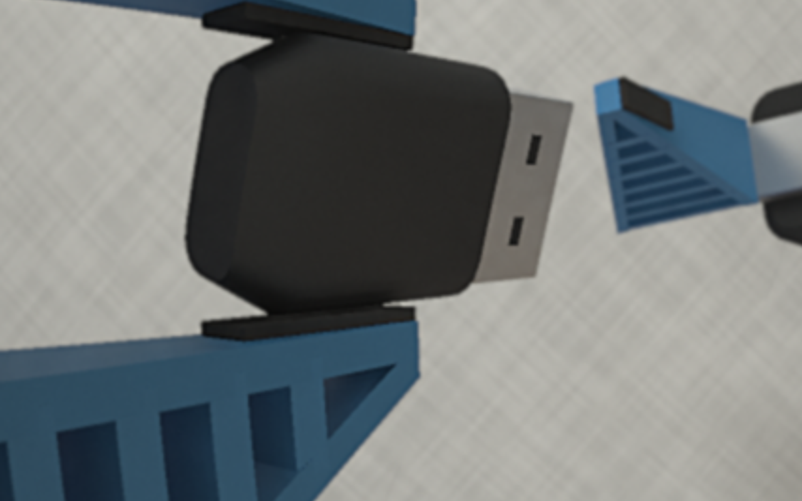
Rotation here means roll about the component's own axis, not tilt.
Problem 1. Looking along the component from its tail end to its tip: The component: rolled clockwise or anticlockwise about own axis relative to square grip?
clockwise
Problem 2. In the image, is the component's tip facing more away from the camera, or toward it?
away
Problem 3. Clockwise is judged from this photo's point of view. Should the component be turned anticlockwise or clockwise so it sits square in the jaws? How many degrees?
anticlockwise, 17 deg
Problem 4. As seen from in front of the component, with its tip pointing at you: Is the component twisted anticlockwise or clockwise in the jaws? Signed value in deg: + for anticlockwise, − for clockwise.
17
